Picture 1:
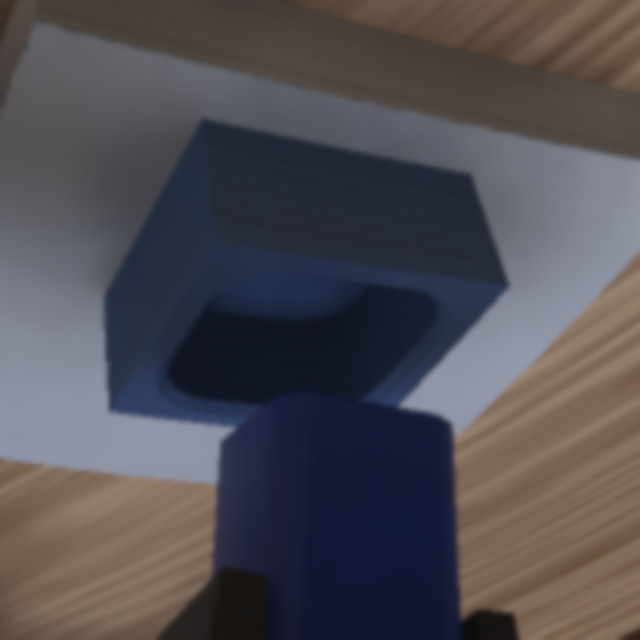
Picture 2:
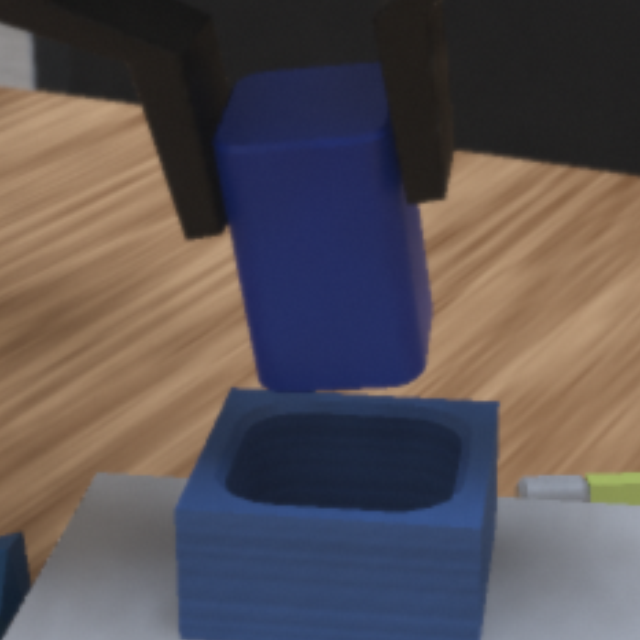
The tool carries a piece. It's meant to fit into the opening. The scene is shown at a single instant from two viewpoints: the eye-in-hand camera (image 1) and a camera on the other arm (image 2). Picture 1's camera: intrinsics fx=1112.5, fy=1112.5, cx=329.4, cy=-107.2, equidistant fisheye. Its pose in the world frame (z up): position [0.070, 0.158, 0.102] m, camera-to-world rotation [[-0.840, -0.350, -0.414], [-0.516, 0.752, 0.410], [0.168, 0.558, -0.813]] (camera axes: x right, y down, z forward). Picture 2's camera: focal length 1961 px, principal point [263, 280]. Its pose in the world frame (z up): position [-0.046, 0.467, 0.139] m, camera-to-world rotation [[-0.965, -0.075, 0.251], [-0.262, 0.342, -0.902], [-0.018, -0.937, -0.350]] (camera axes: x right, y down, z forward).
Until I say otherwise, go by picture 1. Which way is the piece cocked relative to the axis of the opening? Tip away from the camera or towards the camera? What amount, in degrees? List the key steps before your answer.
If it were straight, the piece would be seen about 63° from end-on
It's seen about 69° from end-on
Its back end leans 69 - 63 = 6° away from the camera, so its tip points towards the camera
Answer: Towards, 6 deg
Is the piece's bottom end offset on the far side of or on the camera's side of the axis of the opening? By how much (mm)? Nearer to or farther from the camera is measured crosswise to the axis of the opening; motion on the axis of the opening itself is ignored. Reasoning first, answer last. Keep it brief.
Picture 1: tip at [334, 432], opening at [302, 356]
Picture 2: tip at [347, 346], opening at [345, 452]
Let g be the gap along the axis, d the offset away from picture 1's camera, and s the offset to the right in picture 1
s ≈ 1.8 mm
In picture 1 it looks 8.9 mm out along the axis: 0.85 g + 0.52 d = 8.9
In picture 2 it looks 13.1 mm out along the axis: 0.9 g - 0.4 d + 0.17 s = 13.1
Solving: g = 12.6 mm, d = -3.5 mm
Answer: Camera's side, 3.5 mm
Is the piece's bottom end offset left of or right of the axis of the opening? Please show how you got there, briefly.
Tip at [334, 432], opening at [302, 356]
Gap along the axis ≈ 12.6 mm
Pushed straight in, it lands at [315, 338]
Its miss has a component of 15.6 px right
Scale that way ≈ 8.67 px/mm
Offset = 15.6 / 8.67 = 1.8 mm
Answer: Right
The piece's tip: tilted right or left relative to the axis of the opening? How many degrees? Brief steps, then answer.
Tip at [334, 432]
20 mm back along its center line: [331, 608]
If it were straight, that would be at [369, 600]
The difference has a component of 38.6 px left
At about 10.15 px/mm, that's 38.6 / 10.15 = 3.8 mm
Its back end leans asin(3.8 / 20) = 11° that way, so its tip points right
Answer: Right, 11 deg
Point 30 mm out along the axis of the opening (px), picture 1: [348, 590]
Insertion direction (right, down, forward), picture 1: [-0.17, -0.56, 0.81]
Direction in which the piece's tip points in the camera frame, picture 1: [0.01, -0.66, 0.75]
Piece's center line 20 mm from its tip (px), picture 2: [324, 206]
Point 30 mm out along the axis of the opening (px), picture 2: [345, 224]
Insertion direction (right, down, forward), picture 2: [0.02, 0.94, 0.35]
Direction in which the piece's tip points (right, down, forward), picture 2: [0.16, 0.85, 0.50]
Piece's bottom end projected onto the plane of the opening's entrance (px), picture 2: [347, 438]
